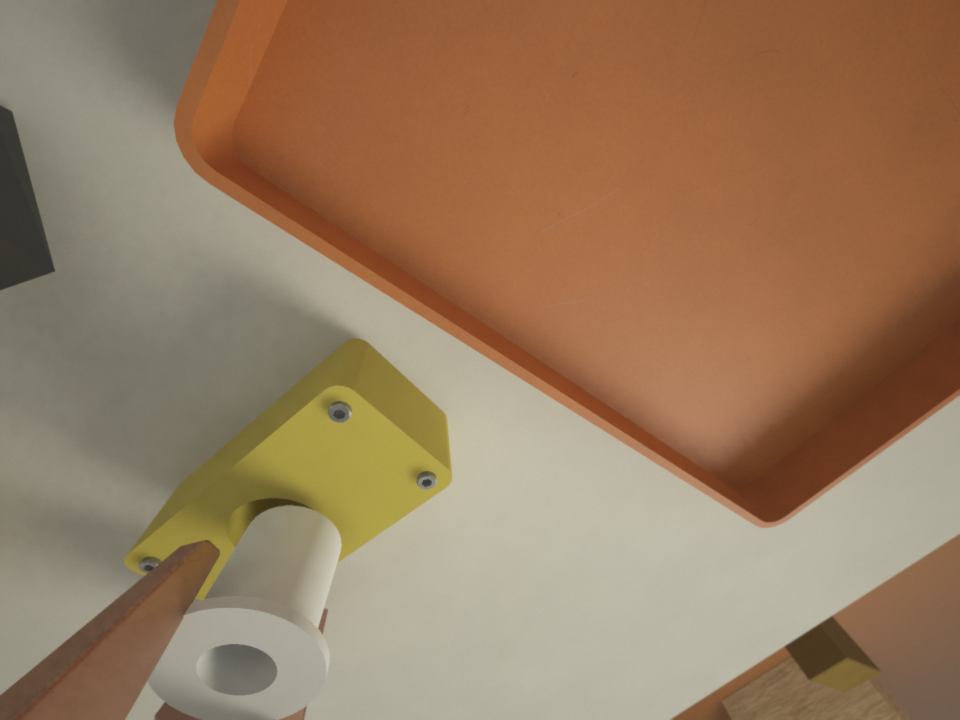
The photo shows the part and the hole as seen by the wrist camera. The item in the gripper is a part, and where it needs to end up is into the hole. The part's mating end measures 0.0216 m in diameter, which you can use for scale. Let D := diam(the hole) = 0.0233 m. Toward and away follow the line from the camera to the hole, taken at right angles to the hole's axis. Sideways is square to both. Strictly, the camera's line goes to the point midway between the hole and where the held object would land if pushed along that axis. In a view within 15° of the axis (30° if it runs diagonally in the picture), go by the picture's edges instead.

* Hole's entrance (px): [278, 532]
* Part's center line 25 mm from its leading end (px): [243, 655]
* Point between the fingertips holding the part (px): [255, 594]
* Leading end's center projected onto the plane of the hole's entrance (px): [299, 527]
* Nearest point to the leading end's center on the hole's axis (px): [272, 549]
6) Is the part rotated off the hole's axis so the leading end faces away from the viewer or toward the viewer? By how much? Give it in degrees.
Away, 6 deg
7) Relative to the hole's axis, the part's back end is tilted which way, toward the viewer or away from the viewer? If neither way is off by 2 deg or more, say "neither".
Toward
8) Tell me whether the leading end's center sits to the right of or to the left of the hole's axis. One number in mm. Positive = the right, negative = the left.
+4
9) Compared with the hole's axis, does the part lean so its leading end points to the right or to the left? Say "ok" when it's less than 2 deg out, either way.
Right
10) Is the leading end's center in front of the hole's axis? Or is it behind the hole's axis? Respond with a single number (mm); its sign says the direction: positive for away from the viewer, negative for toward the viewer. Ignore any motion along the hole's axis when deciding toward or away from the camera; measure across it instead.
-3
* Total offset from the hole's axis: 5 mm
